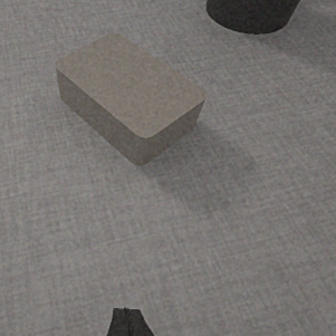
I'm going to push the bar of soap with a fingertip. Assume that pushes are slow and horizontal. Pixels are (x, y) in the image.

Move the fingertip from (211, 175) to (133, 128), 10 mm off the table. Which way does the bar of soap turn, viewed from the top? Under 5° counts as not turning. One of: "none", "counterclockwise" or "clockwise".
clockwise
